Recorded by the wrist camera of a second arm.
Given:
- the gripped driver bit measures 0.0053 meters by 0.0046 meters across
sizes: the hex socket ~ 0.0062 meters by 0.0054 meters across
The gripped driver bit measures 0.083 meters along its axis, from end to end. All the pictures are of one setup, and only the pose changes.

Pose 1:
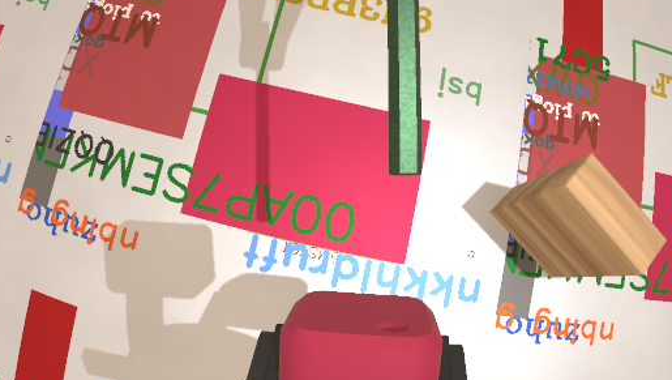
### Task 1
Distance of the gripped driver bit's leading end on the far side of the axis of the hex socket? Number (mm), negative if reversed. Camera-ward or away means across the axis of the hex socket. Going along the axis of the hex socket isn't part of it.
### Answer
-7
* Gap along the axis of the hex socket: 27 mm

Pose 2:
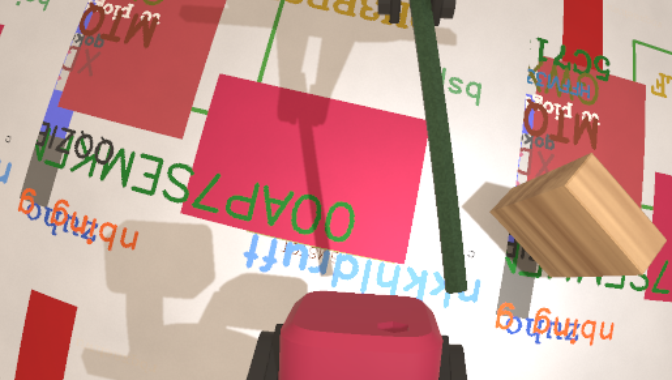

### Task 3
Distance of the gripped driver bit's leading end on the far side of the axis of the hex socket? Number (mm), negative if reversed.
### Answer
25

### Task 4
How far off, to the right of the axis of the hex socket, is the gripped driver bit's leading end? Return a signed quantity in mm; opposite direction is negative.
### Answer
11
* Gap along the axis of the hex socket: 1 mm

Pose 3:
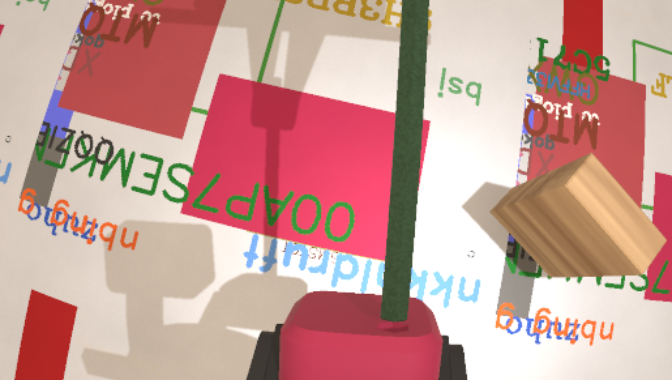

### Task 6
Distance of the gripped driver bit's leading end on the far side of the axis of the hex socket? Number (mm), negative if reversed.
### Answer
0

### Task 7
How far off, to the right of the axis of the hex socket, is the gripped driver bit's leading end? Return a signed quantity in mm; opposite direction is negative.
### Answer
0
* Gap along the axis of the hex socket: 2 mm

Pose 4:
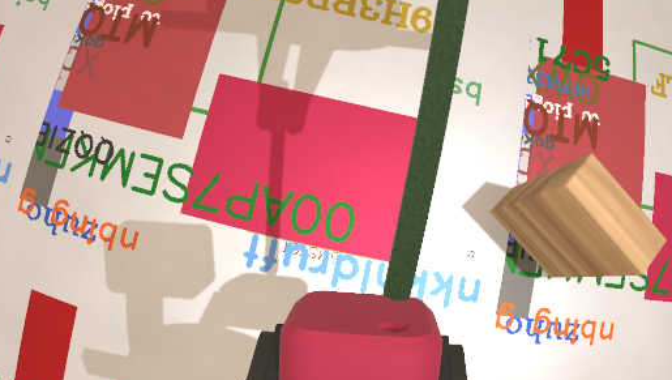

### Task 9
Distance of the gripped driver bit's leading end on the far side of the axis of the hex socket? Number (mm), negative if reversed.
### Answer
1

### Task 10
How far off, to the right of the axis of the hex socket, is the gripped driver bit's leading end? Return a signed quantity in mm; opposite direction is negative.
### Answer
0
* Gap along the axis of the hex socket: 6 mm

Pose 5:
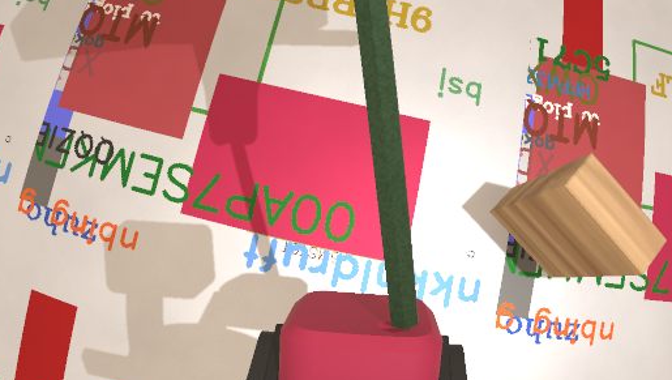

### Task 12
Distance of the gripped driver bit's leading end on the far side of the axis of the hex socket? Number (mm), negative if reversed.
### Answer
1

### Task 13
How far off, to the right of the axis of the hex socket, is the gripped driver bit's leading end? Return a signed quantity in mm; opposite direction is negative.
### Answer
2
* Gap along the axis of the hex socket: 1 mm
